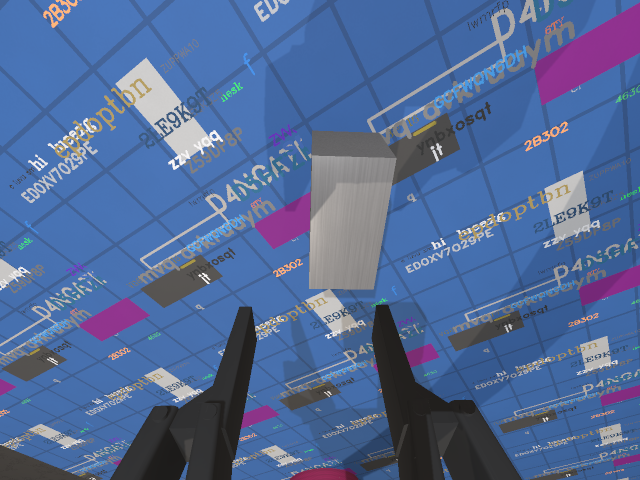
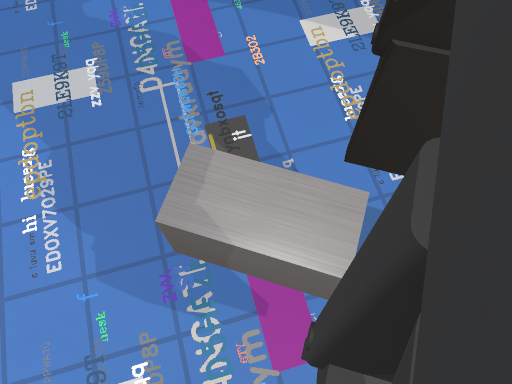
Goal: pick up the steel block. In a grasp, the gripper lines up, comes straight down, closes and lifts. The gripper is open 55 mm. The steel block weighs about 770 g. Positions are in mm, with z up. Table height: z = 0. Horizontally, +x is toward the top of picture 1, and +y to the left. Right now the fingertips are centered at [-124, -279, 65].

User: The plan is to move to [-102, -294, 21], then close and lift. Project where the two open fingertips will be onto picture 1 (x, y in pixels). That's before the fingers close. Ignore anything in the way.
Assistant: [289, 232] and [391, 231]

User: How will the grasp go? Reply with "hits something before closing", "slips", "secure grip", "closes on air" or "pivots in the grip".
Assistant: secure grip

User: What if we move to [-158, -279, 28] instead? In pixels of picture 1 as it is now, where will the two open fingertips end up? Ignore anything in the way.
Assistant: [269, 315] and [358, 314]

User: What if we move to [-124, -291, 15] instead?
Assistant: [286, 259] and [379, 258]

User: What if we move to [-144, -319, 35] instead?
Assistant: [335, 307] and [430, 305]

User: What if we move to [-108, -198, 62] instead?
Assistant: [63, 297] and [190, 296]

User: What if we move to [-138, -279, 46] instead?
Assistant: [262, 314] and [365, 313]

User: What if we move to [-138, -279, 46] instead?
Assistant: [262, 314] and [365, 313]

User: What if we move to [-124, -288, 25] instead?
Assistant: [281, 270] and [378, 269]
